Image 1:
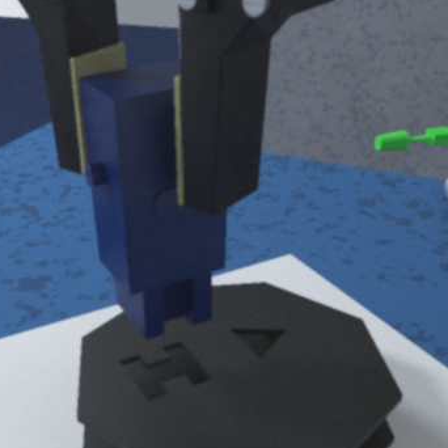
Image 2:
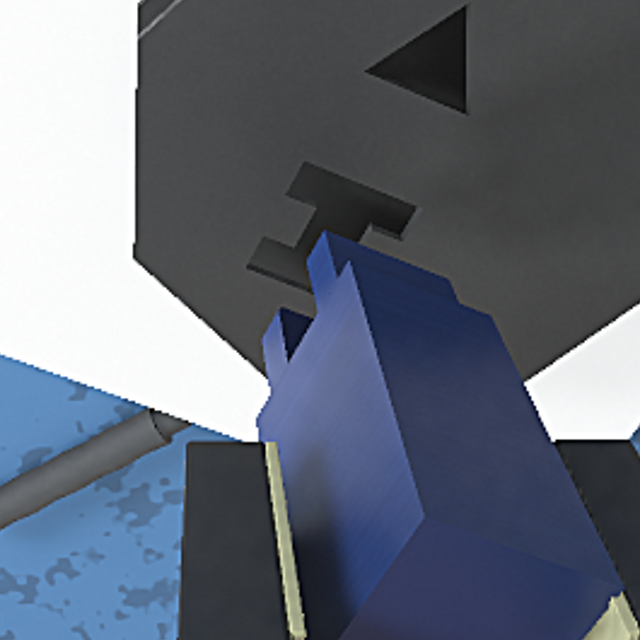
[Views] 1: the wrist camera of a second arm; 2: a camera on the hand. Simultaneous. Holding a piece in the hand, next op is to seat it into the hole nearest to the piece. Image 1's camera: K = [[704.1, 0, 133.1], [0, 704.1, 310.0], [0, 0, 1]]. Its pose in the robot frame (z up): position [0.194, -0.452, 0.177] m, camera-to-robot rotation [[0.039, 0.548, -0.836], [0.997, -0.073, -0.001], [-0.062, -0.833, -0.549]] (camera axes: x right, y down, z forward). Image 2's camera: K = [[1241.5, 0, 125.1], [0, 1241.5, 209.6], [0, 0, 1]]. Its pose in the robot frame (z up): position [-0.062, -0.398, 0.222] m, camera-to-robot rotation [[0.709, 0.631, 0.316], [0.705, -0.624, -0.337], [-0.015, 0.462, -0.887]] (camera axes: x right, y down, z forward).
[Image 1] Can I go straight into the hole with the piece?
Yes. It's lined up and straight, so push it straight in.
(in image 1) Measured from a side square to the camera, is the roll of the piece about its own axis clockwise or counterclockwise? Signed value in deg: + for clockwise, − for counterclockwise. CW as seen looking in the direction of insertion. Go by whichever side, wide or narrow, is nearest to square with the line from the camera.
-25
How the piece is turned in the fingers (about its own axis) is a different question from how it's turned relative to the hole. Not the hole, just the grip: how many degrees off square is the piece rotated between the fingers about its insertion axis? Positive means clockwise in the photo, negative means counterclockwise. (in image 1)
24°
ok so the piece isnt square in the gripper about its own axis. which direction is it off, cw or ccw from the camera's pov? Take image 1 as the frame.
cw
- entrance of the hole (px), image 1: [165, 369]
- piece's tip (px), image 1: [163, 313]
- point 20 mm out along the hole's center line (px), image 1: [162, 314]
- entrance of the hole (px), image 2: [333, 238]
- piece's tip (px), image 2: [353, 306]
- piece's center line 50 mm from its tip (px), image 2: [419, 544]
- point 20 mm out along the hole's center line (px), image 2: [351, 304]
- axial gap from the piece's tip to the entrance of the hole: 20.4 mm
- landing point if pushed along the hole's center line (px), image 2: [334, 239]
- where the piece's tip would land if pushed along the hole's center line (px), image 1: [165, 369]
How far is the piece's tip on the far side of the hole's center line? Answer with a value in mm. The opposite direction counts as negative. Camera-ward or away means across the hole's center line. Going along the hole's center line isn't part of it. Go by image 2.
+0.1
